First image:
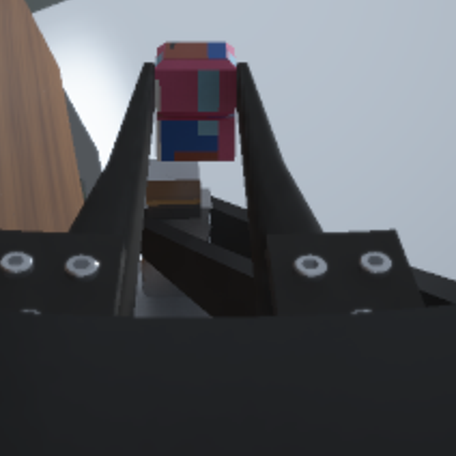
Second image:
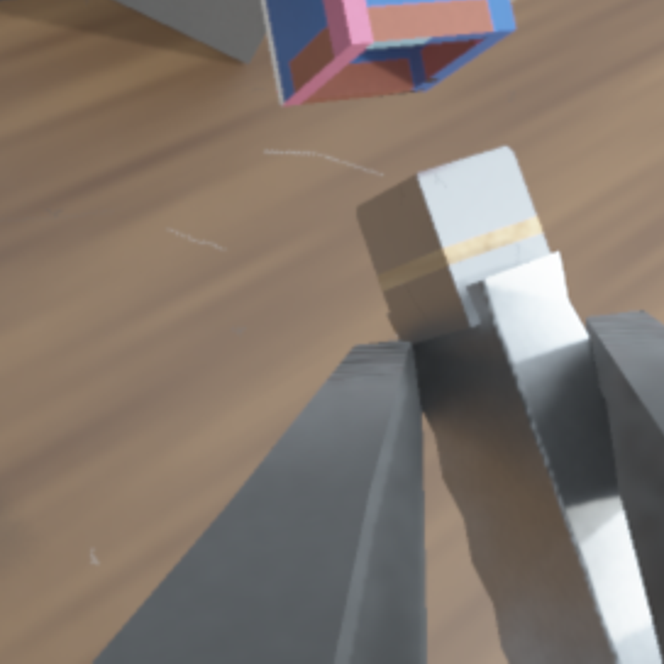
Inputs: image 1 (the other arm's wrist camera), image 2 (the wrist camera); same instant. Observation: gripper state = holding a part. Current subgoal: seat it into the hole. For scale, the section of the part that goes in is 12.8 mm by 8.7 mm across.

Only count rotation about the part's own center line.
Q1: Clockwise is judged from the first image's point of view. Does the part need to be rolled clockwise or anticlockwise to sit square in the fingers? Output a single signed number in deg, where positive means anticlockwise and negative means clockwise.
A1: -29
